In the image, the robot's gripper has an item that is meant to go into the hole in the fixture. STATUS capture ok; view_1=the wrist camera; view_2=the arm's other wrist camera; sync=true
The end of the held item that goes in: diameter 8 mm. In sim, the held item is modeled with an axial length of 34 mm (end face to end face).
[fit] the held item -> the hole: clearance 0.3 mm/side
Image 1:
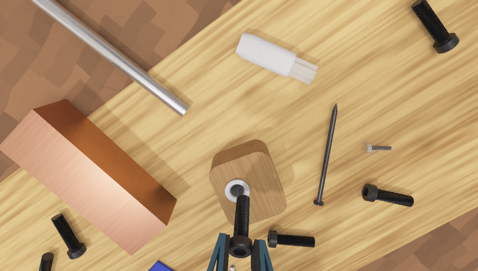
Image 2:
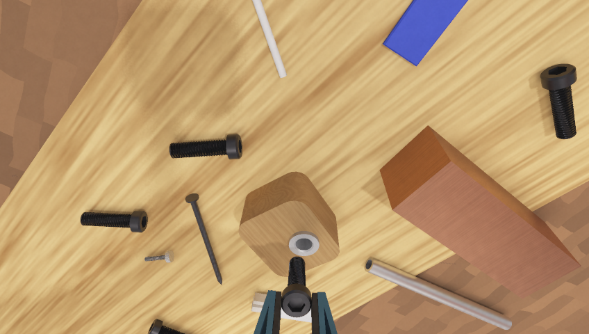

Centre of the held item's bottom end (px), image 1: x=243, y=198
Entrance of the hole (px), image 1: x=237, y=191
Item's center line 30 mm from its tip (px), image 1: x=240, y=244
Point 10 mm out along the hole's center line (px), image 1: x=237, y=199
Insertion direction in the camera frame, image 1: [-0.01, -0.31, 0.95]
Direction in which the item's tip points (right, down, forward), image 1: [0.06, -0.61, 0.79]
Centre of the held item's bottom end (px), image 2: x=297, y=263
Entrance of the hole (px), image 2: x=303, y=245
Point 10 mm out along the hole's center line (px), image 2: x=303, y=260
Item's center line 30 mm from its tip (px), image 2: x=296, y=298
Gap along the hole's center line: 10.8 mm
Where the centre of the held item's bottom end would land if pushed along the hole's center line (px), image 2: x=297, y=247
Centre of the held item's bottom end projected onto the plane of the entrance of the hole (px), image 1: x=242, y=190
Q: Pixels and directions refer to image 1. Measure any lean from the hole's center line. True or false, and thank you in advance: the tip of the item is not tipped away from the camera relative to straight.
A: True
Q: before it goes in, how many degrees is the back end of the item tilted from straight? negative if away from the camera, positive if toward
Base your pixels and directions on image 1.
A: -20°
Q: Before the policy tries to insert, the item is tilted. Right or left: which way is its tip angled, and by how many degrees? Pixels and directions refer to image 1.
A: Right, 4 degrees
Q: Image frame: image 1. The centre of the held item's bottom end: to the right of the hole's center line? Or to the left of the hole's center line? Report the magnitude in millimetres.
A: Right, 3.5 mm
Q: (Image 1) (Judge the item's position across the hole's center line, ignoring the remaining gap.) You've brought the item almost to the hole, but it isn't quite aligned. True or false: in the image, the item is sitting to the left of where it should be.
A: False
